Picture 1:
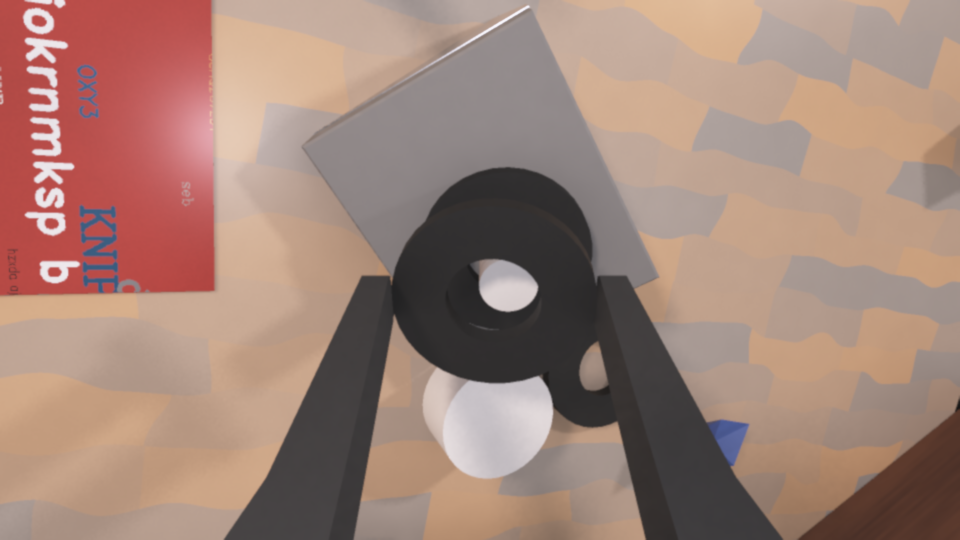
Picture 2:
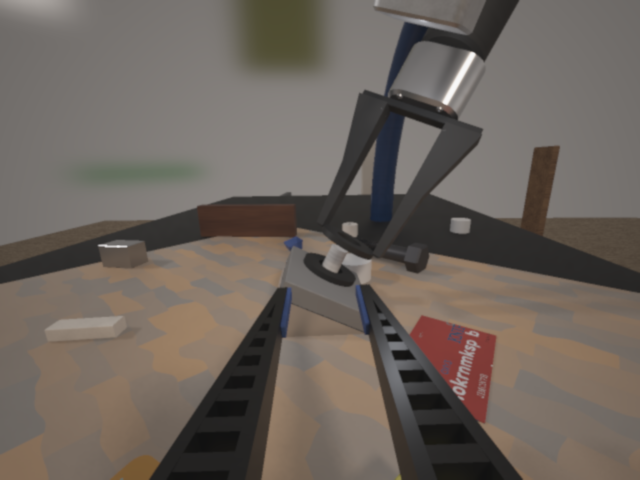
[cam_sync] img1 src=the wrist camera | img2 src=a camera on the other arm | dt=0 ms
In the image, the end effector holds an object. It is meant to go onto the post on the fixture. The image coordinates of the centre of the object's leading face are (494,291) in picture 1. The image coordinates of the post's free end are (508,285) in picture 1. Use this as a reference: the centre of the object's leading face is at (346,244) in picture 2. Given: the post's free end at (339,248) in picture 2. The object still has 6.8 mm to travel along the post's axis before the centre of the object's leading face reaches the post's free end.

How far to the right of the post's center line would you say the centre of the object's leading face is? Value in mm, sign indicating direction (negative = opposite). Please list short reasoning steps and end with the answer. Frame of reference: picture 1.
Leading end at (494,291), post at (508,285)
Gap along the axis ≈ 6.8 mm
Pushed straight on, it lands at (493,279)
Its miss has a component of 14.6 px to the left
Scale that way ≈ 3.74 px/mm
Offset = 14.6 / 3.74 = 3.9 mm
So: -3.9
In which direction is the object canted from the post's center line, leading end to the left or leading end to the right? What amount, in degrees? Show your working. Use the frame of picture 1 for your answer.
Leading end at (494,291)
10 mm back along its center line: (492,312)
If it were straight, that would be at (494,310)
The difference has a component of 2.8 px to the left
At about 4.14 px/mm, that's 2.8 / 4.14 = 0.7 mm
Its rear end leans asin(0.7 / 10) = 4° that way, so its leading end points to the right
So: right, 4°
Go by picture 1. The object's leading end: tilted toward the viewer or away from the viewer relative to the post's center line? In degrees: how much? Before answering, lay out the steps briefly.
If it were straight, the object would be seen about 28° from end-on
It's seen about 30° from end-on
Its rear end leans 30 - 28 = 2° away from the viewer, so its leading end points toward the viewer
So: toward, 2°
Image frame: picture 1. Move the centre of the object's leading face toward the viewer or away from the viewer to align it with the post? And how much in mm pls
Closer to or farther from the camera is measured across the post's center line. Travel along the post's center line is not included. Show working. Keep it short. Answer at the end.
Picture 1: leading end at (494,291), post at (508,285)
Picture 2: leading end at (346,244), post at (339,248)
Let g be the gap along the axis, d the offset away from picture 1's camera, and s the offset to the right in picture 1
s ≈ -3.9 mm
In picture 1 it looks 1.0 mm out along the axis: 0.46 g + 0.89 d + 0.02 s = 1.0
In picture 2 it looks 5.9 mm out along the axis: 0.97 g + 0.22 d + 0.05 s = 5.9
Solving: g = 6.8 mm, d = -2.3 mm
So: away, 2.3 mm
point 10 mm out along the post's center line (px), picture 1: (510,304)
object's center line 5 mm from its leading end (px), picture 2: (349,239)
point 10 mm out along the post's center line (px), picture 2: (344,238)
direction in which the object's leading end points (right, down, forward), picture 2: [-0.49, 0.85, 0.21]
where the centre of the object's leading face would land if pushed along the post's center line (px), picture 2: (342,250)
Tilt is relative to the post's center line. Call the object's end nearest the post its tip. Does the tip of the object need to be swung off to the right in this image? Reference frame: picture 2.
Yes.
